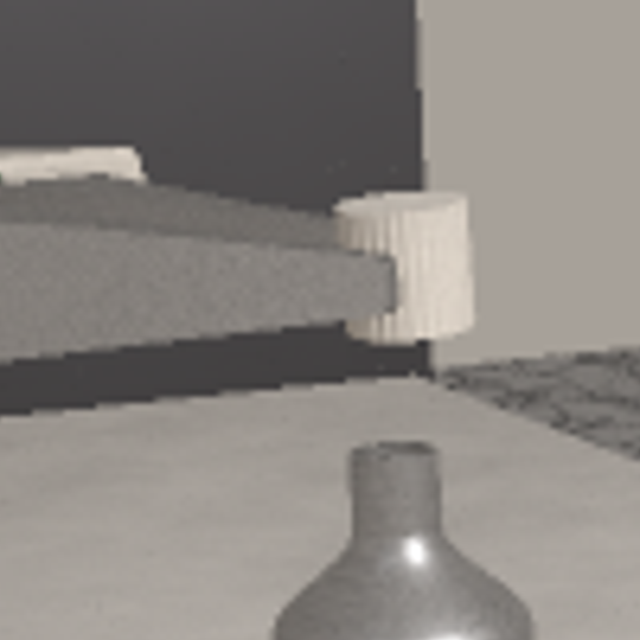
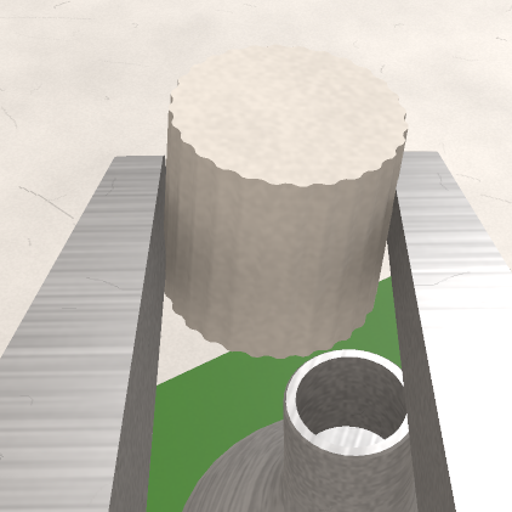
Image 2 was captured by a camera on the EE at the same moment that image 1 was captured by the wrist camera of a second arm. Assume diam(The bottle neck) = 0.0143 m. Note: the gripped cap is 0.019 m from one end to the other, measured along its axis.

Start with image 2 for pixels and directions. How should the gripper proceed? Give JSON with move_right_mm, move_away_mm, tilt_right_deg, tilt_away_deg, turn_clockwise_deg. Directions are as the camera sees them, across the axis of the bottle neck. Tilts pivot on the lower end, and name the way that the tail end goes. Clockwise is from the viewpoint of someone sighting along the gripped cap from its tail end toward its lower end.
{"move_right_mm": 8.2, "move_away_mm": 0.5, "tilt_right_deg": -6, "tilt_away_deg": -1, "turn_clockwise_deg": 0}
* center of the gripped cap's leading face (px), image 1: [411, 326]
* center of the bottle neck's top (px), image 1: [393, 450]
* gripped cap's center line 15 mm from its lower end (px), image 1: [402, 231]
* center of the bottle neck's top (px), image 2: [351, 400]
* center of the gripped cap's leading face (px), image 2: [269, 275]
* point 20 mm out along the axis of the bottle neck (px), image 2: [357, 259]
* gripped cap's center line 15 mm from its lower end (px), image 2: [284, 150]
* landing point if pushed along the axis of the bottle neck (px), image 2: [272, 402]
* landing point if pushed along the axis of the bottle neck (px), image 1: [416, 440]
